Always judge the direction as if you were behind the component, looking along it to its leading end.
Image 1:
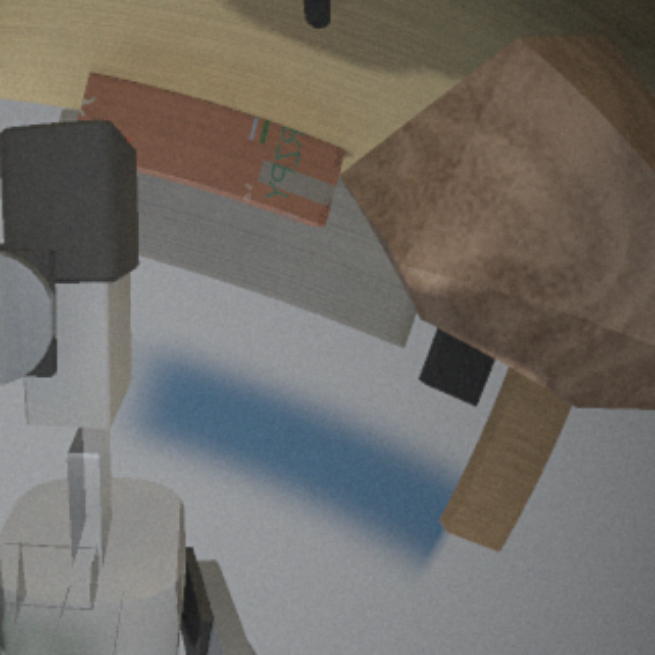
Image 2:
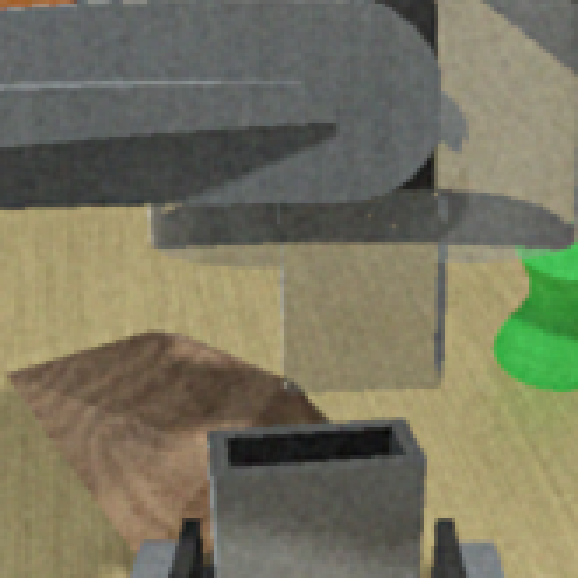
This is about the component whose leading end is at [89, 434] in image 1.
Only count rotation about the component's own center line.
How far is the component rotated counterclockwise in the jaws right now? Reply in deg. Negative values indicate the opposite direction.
8
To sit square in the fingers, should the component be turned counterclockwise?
No
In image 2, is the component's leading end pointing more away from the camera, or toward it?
Away
